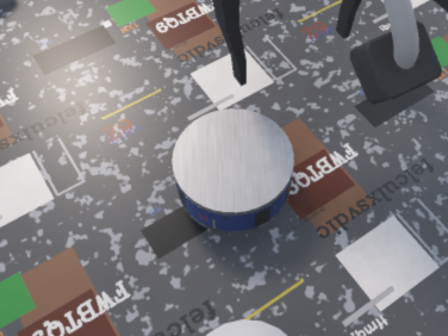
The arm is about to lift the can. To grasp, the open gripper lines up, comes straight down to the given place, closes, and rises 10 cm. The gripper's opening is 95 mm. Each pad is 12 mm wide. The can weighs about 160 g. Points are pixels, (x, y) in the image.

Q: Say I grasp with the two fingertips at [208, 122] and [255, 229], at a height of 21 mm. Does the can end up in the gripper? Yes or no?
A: Yes
